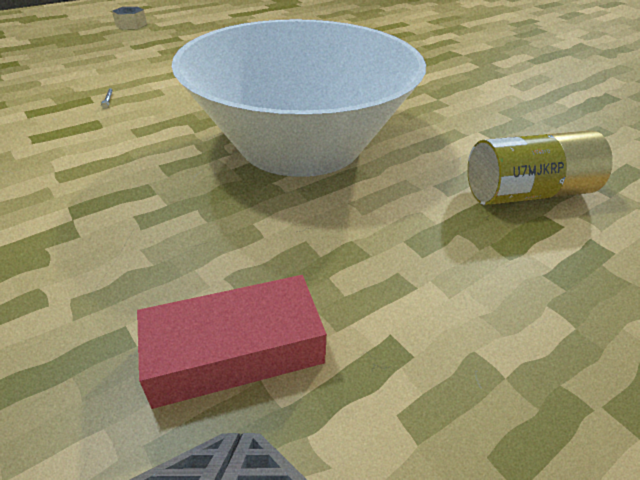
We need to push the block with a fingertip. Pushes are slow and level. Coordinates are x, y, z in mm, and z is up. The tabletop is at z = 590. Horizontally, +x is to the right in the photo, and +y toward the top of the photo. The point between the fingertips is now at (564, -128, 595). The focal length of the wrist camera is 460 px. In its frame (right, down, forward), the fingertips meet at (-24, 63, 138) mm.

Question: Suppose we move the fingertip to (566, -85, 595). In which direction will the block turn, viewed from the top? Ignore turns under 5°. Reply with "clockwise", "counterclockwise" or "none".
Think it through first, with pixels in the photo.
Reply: The push goes from (241, 449) to (260, 332).
In the photo, it goes mostly up.
The center of mass is at (232, 336). Projected to the push's height, it's at (233, 343).
The push's line passes right of the center of mass.
Pushing up, right of the center of mass, turns it counterclockwise.
Answer: counterclockwise

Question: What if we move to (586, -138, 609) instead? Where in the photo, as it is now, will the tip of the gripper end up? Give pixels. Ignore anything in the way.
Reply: (314, 464)
